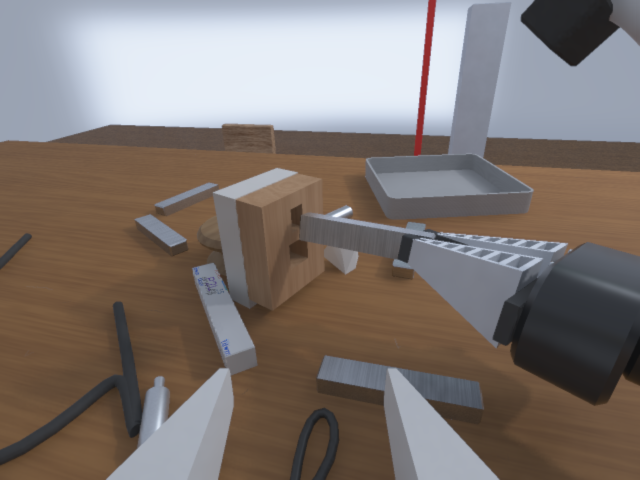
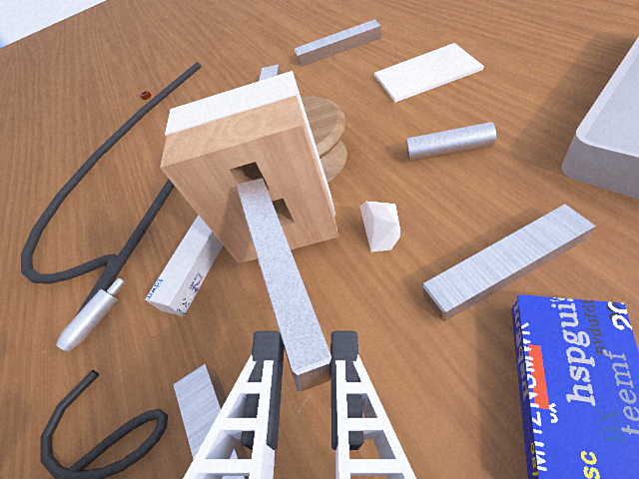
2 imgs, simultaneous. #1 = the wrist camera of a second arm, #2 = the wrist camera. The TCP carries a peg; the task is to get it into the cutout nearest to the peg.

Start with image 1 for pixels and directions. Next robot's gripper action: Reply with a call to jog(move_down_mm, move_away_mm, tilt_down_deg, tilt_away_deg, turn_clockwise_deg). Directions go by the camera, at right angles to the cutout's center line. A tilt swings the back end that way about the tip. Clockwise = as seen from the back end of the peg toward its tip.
jog(-3.6, -1.3, 6, -10, -13)
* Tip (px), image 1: [302, 225]
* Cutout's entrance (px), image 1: [297, 218]
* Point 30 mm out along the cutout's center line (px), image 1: [333, 229]
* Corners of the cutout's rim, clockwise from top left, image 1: [290, 209], [301, 203], [303, 226], [292, 233]
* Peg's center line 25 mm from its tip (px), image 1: [337, 232]
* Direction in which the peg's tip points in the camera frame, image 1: [-0.91, -0.18, 0.38]
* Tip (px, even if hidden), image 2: [252, 194]
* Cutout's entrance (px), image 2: [250, 179]
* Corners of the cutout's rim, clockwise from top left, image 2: [229, 169], [255, 161], [269, 189], [245, 196]
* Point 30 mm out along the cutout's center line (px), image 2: [252, 230]
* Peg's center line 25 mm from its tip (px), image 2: [265, 233]
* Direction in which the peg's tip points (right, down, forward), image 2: [-0.34, -0.70, 0.62]
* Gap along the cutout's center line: 5 mm
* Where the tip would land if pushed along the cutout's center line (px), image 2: [252, 186]
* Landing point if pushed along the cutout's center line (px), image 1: [296, 223]
